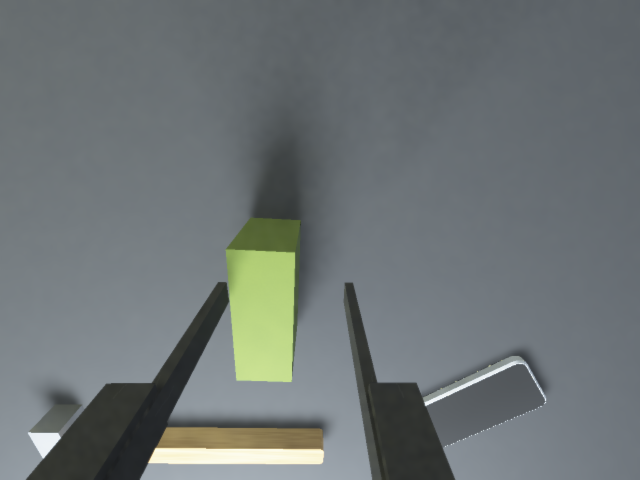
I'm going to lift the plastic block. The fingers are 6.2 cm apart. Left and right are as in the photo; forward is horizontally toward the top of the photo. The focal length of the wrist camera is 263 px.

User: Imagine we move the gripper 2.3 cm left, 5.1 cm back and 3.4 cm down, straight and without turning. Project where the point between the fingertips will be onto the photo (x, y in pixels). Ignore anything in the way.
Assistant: (262, 324)

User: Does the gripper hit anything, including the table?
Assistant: No

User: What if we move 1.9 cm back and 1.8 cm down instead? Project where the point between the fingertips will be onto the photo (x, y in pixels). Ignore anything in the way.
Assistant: (290, 300)

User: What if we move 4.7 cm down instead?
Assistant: (293, 253)

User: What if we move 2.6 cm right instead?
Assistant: (334, 290)

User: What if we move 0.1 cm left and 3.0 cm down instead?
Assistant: (289, 264)
